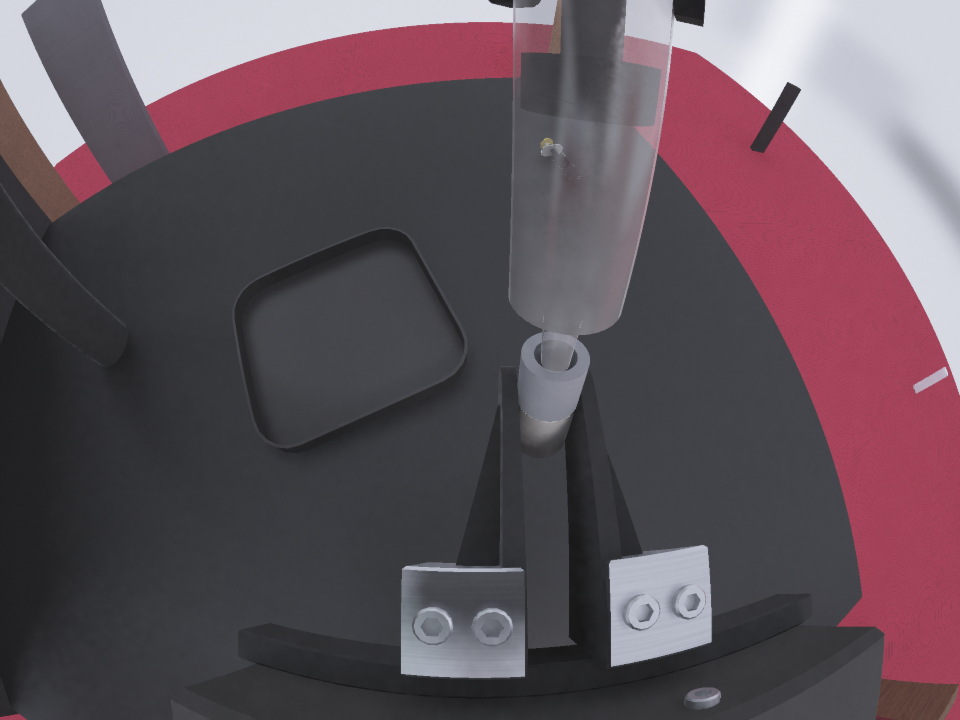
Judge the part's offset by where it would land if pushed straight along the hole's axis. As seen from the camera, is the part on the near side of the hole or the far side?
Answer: near
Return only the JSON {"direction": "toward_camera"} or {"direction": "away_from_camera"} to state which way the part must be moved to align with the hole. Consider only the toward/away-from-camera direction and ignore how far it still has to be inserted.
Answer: {"direction": "away_from_camera"}
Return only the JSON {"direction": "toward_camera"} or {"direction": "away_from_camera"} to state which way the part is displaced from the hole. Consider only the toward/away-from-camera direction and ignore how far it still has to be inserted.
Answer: {"direction": "toward_camera"}
